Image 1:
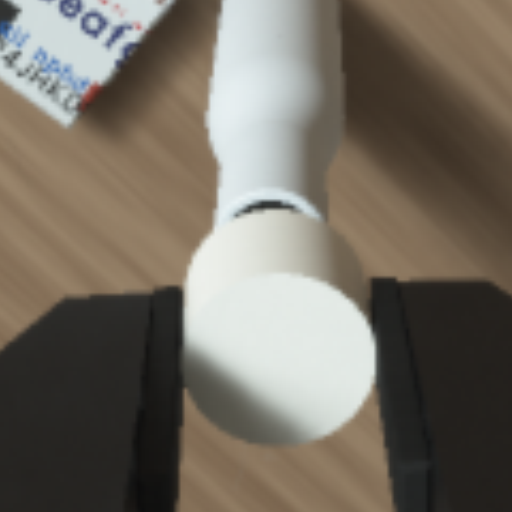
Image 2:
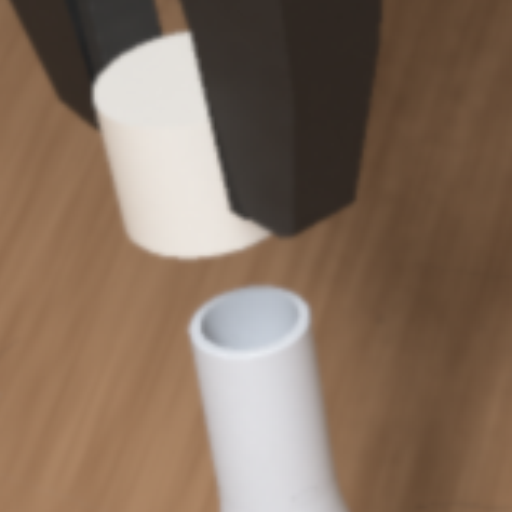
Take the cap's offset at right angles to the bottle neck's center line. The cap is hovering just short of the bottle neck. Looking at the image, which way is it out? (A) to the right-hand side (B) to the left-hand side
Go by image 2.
B

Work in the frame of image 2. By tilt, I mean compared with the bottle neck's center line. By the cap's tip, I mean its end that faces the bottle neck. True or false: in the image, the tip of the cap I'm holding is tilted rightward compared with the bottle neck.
True

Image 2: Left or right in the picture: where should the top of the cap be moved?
Right

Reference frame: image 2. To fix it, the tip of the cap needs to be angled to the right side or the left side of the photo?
It needs to be angled to the left side.
